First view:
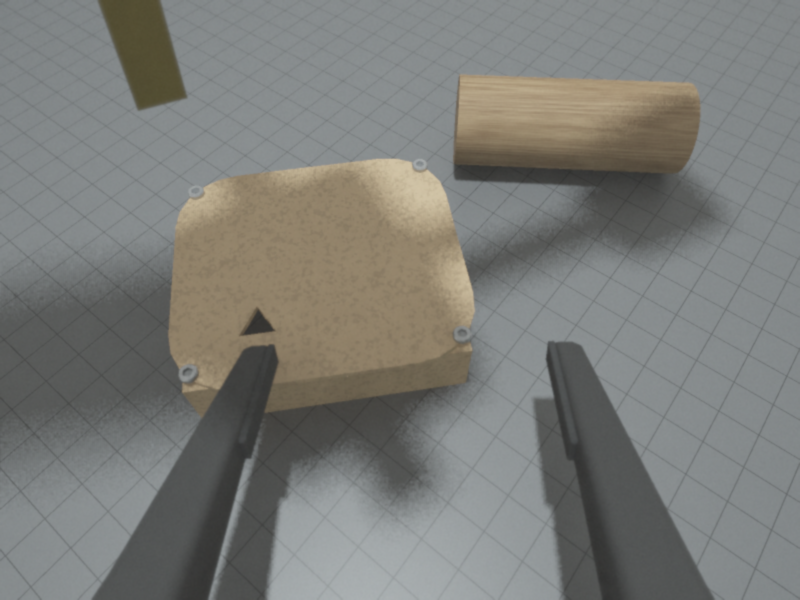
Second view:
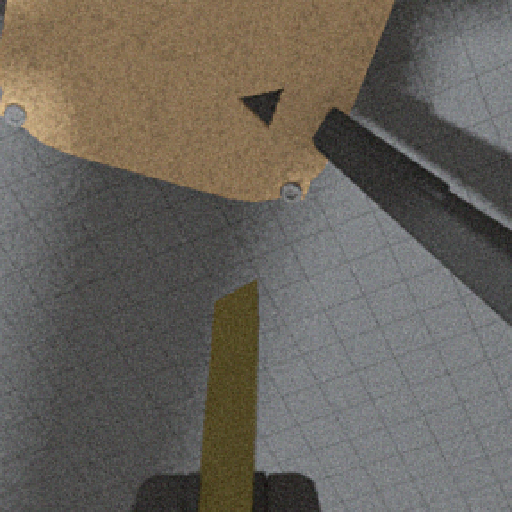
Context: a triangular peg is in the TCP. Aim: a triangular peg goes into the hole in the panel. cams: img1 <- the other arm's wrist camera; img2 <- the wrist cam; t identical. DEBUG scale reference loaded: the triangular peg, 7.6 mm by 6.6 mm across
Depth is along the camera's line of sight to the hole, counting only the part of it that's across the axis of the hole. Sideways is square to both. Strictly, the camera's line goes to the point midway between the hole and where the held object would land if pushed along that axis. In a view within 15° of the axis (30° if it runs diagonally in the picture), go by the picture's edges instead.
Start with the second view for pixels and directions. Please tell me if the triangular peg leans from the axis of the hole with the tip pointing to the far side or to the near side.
far side
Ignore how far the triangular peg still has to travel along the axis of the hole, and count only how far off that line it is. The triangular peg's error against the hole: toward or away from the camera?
Away
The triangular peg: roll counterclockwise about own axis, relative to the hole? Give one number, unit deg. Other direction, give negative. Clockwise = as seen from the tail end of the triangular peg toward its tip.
19
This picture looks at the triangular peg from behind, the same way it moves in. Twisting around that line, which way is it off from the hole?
Counterclockwise.
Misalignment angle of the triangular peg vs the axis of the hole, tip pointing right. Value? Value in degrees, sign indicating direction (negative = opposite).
0
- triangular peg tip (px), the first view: (159, 96)
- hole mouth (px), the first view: (257, 324)
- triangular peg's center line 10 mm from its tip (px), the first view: (139, 36)
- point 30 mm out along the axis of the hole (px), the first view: (227, 250)
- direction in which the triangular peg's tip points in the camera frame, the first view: [-0.05, 0.58, 0.81]
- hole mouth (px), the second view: (263, 106)
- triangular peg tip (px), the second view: (243, 300)
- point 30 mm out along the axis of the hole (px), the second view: (262, 178)
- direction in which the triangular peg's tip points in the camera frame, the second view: [0.06, -0.56, 0.83]
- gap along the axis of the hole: 67 mm
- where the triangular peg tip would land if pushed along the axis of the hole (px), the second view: (250, 109)
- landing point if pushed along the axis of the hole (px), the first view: (251, 317)
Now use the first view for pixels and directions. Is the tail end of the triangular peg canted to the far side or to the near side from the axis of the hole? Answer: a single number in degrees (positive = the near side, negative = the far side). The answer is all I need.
0
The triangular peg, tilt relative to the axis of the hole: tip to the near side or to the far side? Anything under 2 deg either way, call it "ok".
ok
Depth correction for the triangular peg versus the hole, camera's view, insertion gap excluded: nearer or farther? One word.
nearer
